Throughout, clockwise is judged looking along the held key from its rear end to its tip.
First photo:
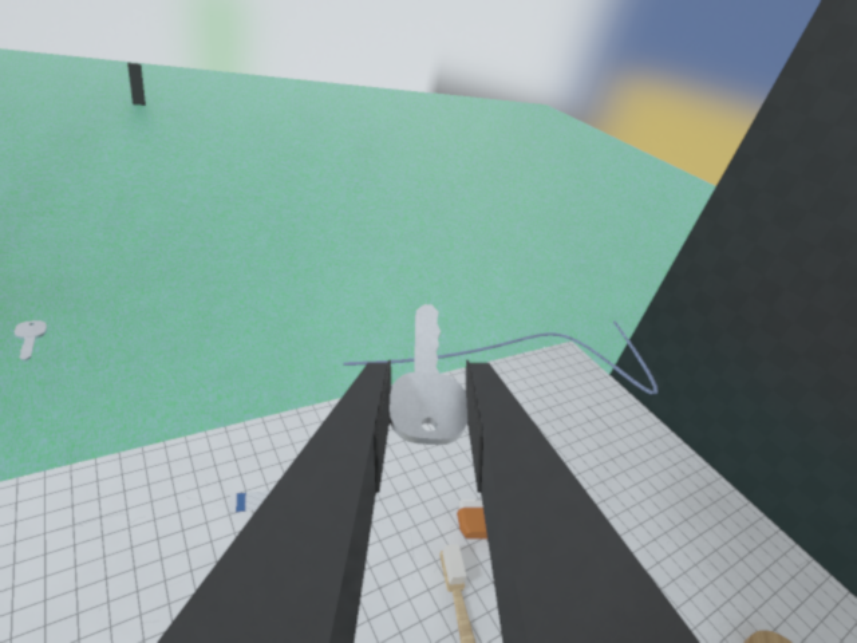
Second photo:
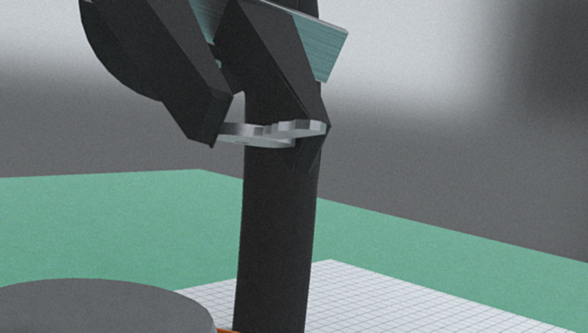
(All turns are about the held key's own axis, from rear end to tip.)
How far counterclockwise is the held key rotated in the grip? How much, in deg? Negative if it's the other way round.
-8
